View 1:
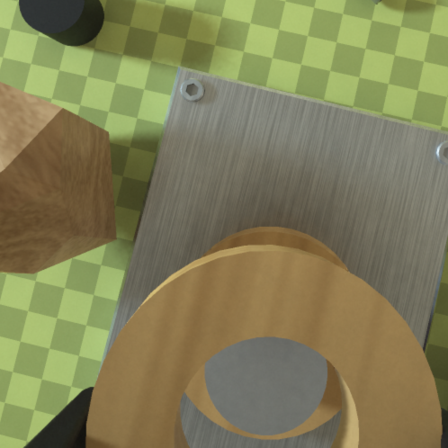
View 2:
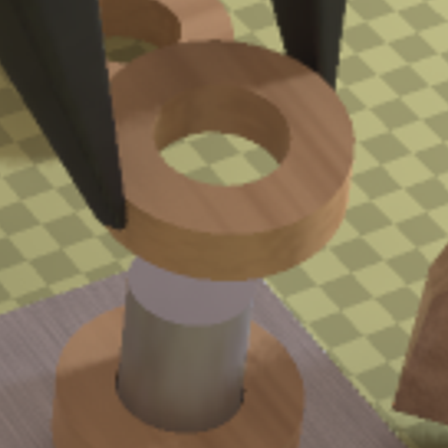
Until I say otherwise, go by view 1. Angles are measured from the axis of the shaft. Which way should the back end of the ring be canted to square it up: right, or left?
It should be canted left.
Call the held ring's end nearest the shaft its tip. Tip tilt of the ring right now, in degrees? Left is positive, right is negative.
+5°
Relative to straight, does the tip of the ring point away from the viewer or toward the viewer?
away
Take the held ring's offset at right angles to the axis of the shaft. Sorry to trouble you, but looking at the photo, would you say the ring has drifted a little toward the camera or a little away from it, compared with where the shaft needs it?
toward
